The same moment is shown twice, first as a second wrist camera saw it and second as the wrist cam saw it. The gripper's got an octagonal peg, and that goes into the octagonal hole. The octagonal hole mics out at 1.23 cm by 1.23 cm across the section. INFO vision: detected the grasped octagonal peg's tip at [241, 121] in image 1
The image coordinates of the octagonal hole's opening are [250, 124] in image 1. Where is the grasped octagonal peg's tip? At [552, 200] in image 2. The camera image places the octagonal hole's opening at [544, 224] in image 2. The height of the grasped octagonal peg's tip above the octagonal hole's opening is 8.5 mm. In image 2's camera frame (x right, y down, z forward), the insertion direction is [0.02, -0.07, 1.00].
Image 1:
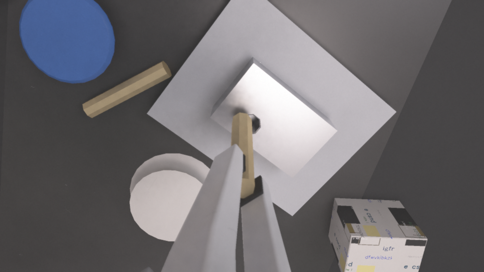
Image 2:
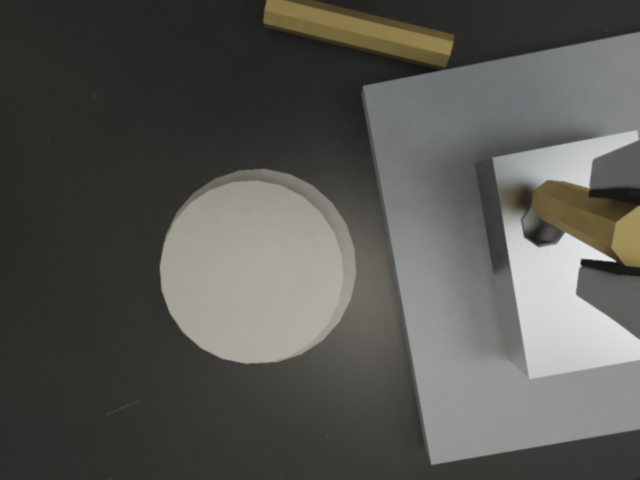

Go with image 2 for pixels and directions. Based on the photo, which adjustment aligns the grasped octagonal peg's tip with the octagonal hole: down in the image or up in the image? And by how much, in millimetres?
Down, 7.4 mm

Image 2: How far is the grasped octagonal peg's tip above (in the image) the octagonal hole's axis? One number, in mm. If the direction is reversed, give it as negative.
7.4

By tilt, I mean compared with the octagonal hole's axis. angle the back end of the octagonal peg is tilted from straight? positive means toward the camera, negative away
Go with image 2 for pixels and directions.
+5°

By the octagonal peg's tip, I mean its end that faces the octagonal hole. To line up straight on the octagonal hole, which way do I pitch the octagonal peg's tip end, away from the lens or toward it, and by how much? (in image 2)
Toward the lens, 5°

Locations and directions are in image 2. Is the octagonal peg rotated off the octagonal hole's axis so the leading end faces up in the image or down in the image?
Up

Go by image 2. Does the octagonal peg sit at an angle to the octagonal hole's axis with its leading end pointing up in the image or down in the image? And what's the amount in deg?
Up, 7°

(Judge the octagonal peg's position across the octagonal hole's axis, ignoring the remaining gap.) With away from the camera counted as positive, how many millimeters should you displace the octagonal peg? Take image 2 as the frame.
1.0 mm

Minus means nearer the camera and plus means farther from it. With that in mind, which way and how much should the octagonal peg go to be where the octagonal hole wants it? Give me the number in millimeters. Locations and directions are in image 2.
+1.0 mm
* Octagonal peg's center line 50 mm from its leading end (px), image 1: [241, 167]
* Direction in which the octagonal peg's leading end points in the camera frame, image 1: [0.00, -0.51, 0.86]
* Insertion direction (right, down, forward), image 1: [0.00, -0.37, 0.93]
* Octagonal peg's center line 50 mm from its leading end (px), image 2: [613, 225]
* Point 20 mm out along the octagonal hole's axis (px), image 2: [569, 226]
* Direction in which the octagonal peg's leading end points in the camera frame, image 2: [0.12, -0.18, 0.98]
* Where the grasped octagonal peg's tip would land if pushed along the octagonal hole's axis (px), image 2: [542, 200]
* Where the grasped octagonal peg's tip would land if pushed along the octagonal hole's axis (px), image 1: [241, 116]

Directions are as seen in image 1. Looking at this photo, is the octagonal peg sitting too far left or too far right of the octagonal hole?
It's sitting too far left.

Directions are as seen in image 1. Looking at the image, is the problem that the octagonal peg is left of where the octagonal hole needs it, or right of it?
It's left of it.
